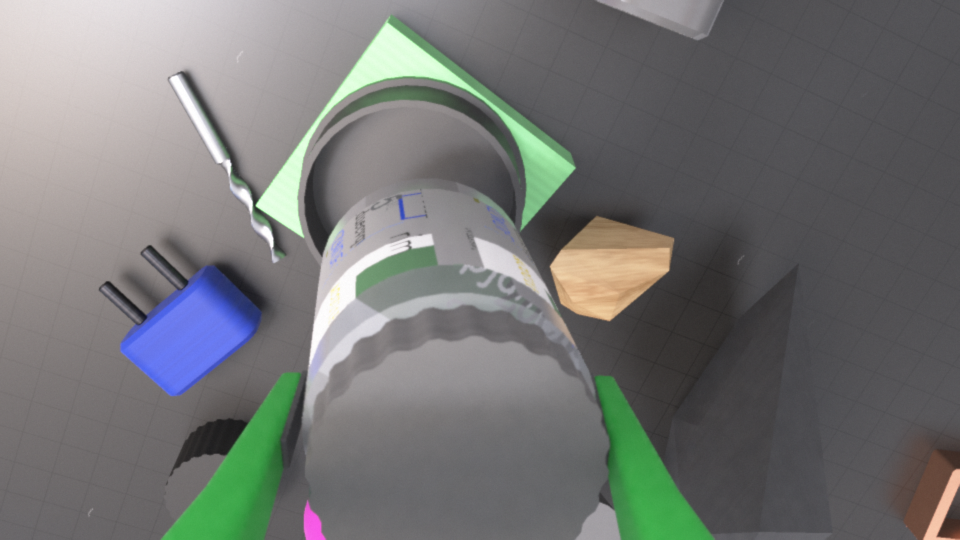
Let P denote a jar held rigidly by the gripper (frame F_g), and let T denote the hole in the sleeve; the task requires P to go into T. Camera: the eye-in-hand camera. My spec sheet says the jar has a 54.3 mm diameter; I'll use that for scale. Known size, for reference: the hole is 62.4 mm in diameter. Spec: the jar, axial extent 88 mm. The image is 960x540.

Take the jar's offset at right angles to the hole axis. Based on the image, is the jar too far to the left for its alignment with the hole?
No

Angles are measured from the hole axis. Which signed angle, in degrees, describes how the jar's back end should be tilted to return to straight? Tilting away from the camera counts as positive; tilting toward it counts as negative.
+5°

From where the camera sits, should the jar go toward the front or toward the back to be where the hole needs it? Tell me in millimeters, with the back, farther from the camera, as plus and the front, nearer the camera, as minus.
-4.7 mm

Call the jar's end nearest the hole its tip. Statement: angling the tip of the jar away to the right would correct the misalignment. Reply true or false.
true
